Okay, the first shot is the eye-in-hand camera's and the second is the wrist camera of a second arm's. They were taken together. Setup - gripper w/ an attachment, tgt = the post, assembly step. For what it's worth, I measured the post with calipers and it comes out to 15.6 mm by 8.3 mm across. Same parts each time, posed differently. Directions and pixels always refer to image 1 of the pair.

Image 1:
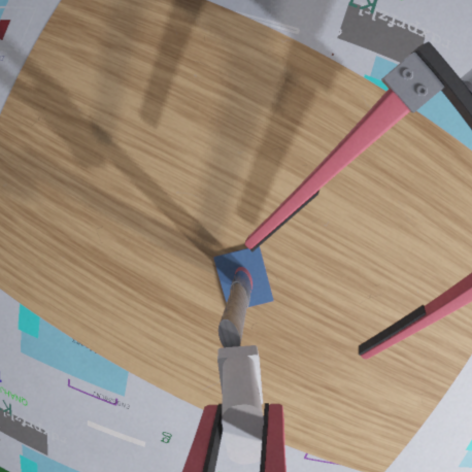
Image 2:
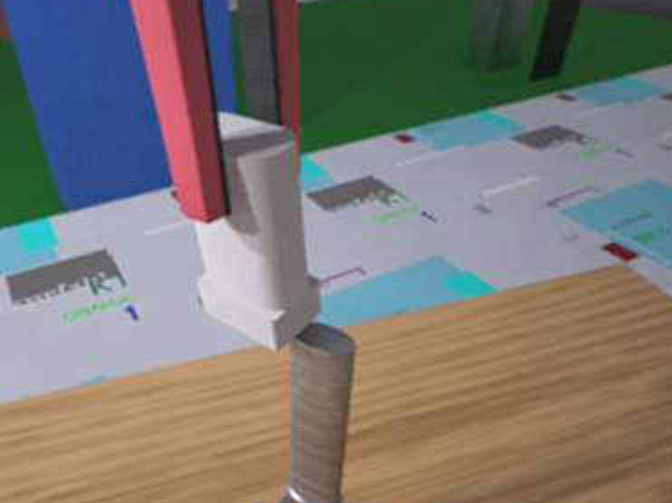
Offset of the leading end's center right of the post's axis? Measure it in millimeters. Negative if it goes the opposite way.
6.7
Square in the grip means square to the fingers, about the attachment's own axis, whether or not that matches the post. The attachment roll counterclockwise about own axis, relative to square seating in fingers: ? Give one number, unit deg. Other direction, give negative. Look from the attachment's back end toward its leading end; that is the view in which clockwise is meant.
-1
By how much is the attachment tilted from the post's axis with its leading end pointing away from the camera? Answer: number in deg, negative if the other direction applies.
-1
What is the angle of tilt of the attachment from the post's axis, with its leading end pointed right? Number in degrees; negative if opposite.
-6
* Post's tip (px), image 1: (229, 337)

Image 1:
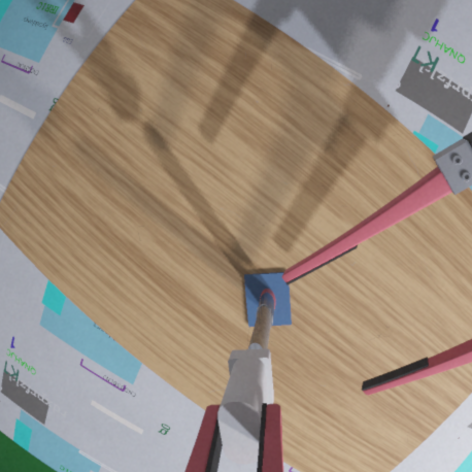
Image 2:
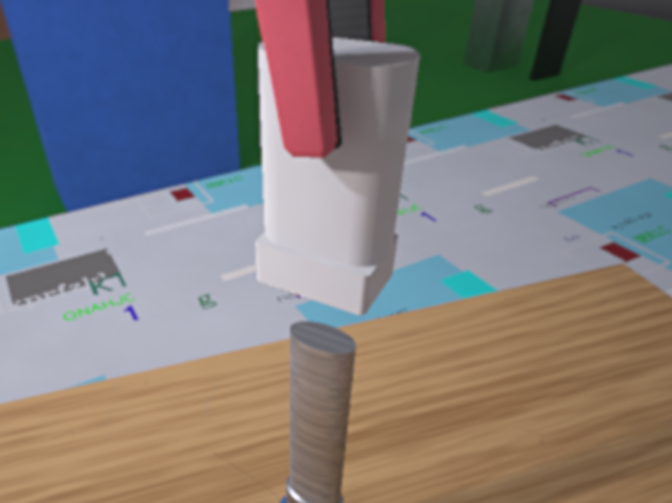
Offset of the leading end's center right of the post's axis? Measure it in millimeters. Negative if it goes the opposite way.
0.0
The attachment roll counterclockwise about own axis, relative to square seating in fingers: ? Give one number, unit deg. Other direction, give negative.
0
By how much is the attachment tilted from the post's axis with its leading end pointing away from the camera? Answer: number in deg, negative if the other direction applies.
0
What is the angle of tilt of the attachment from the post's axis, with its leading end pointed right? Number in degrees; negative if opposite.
0
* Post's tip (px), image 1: (256, 358)
